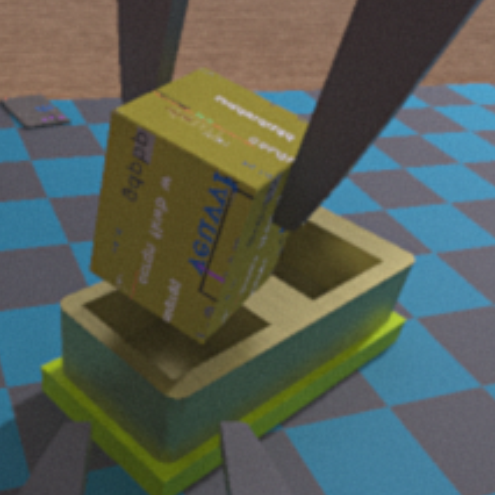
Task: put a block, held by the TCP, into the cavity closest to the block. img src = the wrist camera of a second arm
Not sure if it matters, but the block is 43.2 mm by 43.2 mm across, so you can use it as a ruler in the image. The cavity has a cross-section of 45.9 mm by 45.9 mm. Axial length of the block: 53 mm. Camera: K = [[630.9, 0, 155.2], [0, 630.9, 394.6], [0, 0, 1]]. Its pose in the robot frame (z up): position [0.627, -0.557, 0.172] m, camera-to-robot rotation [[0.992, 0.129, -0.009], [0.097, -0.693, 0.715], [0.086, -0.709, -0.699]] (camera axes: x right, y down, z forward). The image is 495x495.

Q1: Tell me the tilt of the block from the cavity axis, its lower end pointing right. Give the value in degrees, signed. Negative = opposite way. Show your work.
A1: Lower end at (182, 275)
50 mm back along its center line: (223, 131)
If it were straight, that would be at (203, 119)
The difference has a component of 21.3 px right
At about 3.74 px/mm, that's 21.3 / 3.74 = 5.7 mm
Its back end leans asin(5.7 / 50) = 7° that way, so its lower end points left
Answer: -7

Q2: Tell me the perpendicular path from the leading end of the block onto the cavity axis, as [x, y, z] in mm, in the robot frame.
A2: [-0.1, -2.2, 0.0]

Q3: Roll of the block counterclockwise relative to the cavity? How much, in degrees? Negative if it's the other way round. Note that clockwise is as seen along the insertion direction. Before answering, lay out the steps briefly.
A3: Across its lower end, its midline runs from (131, 244) to (236, 309)
Matched to the cavity, that would run from (141, 238) to (226, 315)
So it's rolled about 13° counterclockwise
Answer: 13

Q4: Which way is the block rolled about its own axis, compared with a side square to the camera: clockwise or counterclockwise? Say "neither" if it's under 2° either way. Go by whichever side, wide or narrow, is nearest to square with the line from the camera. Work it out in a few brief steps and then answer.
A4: Across its lower end, its midline runs from (131, 244) to (236, 309)
Square to the camera, that would run from (120, 257) to (244, 293)
So it's rolled about 24° clockwise
Answer: Clockwise

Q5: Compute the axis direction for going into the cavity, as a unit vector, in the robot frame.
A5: [0.00, 0.00, -1.00]

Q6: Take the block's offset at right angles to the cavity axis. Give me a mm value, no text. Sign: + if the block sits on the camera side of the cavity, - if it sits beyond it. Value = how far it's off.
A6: -2.2

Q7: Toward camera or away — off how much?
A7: 2.2 mm away from the camera.

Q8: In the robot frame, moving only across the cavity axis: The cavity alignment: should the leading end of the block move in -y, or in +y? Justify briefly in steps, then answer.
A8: Move right ≈ 0.0 mm, along [1.00, -0.01, 0.00]
Move away from the camera ≈ -2.2 mm, along [0.01, 1.00, 0.00]
y: 0.0 × -0.01 + -2.2 × 1.0 = -2.2 mm
Answer: -y

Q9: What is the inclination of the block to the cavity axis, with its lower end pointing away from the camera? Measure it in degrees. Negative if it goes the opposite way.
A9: 6

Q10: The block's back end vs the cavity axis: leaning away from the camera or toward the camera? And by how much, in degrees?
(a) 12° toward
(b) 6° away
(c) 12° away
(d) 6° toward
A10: d
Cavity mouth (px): (176, 314)
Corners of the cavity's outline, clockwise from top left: (81, 304), (179, 262), (271, 324), (173, 380)
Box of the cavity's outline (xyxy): [81, 262, 271, 380]
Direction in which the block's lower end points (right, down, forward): [-0.19, 0.62, 0.76]
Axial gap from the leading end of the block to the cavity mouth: 14.2 mm
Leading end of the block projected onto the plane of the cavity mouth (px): (177, 310)
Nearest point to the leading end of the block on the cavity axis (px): (181, 279)
